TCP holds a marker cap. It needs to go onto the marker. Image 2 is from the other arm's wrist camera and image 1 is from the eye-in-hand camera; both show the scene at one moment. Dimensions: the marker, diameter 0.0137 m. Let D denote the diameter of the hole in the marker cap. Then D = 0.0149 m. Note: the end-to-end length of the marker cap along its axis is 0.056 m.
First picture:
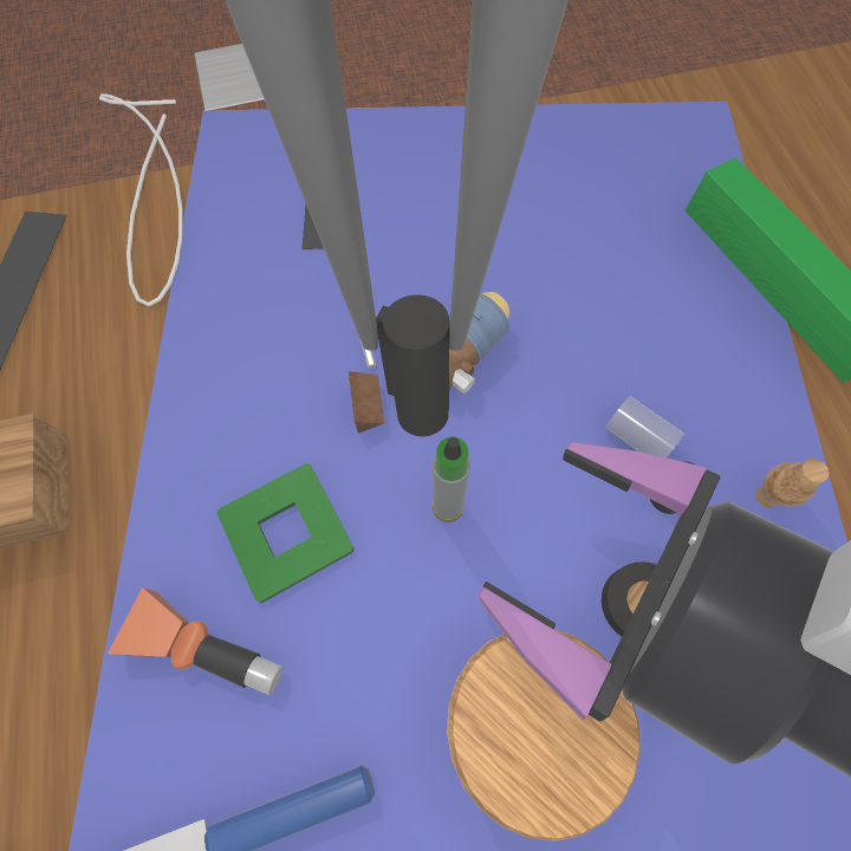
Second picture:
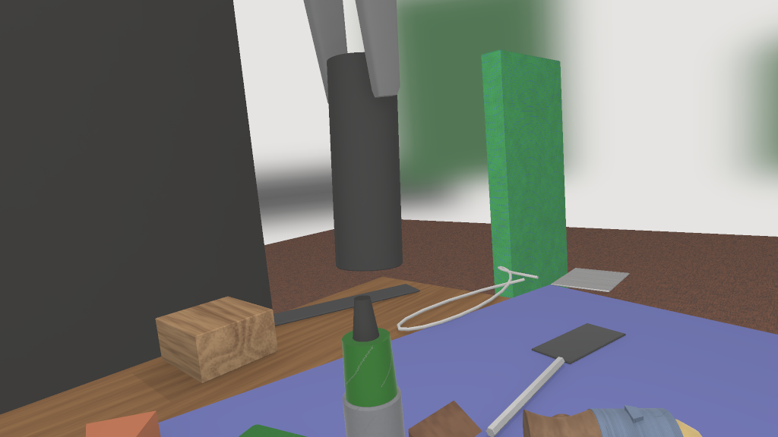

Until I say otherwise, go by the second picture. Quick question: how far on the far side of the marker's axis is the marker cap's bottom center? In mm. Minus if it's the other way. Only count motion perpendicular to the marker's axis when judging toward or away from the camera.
14
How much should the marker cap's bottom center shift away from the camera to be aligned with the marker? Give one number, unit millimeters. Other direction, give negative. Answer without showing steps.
-14
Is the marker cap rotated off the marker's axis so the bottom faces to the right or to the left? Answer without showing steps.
Left
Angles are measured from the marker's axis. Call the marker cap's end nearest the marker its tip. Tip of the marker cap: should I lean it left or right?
Right.
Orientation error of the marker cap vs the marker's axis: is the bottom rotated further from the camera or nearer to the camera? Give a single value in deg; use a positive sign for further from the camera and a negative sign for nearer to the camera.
-2.9
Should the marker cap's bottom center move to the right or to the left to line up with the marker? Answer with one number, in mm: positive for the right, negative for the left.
-3
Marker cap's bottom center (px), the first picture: (423, 413)
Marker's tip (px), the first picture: (453, 442)
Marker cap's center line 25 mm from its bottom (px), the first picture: (420, 378)
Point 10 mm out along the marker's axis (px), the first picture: (454, 432)
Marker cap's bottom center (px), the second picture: (369, 264)
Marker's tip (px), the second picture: (362, 297)
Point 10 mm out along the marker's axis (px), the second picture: (358, 259)
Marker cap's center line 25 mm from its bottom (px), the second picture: (366, 175)
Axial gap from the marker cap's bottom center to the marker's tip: 5 mm
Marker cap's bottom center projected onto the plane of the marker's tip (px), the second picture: (371, 281)
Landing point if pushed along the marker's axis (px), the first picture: (423, 419)
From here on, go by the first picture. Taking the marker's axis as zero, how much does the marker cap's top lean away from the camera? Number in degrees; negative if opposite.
4.2
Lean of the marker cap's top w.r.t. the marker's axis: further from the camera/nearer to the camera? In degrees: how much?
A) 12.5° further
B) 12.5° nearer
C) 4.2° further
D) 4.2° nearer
C
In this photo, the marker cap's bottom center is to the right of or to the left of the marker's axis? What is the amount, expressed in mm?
Left, 11 mm
